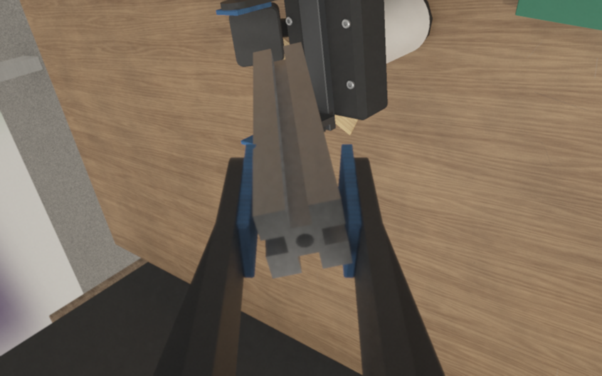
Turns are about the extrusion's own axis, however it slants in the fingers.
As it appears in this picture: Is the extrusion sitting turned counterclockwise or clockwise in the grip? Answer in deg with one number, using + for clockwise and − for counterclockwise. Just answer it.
-11
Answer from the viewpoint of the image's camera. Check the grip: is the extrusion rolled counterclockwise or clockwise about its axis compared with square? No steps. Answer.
counterclockwise
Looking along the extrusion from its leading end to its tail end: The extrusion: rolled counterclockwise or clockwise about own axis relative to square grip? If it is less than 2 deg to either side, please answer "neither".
clockwise
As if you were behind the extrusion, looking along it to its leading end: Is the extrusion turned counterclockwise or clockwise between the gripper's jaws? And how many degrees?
11 deg counterclockwise
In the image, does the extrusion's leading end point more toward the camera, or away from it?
away
